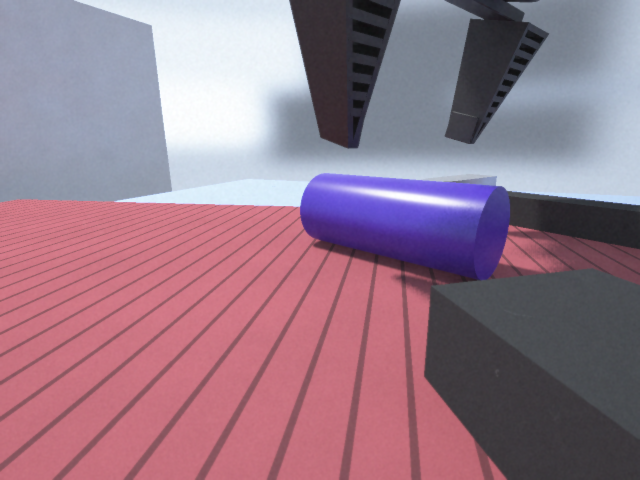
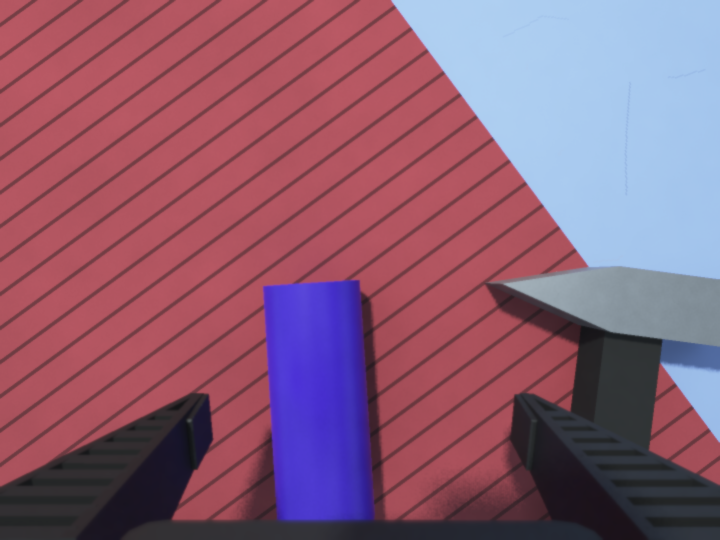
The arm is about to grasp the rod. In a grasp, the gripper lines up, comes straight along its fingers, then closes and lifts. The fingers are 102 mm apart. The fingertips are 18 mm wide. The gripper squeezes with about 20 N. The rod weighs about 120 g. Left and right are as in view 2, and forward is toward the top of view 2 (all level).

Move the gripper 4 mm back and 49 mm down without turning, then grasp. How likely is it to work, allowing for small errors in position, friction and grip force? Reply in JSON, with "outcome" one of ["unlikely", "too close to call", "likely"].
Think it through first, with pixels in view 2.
Open fingertips: (247, 390) and (473, 391)
Their height above the table: 10 mm
Way in: clear.
The fingers overlap it by 34 mm from their tips.
Width at the pads: 40 mm
Once gripped, the pads press on it head-on.
Weight: about 120 g
Center of mass: (319, 399)
The pads can hold that.
Answer: {"outcome": "likely"}

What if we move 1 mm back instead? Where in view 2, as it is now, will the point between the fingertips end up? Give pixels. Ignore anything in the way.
(361, 419)

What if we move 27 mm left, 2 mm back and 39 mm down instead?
(299, 392)

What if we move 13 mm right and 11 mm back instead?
(400, 449)

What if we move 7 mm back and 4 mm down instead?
(361, 432)

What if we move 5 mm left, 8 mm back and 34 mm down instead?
(349, 409)

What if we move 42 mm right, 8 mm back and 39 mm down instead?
(460, 406)

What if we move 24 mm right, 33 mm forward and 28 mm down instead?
(420, 312)
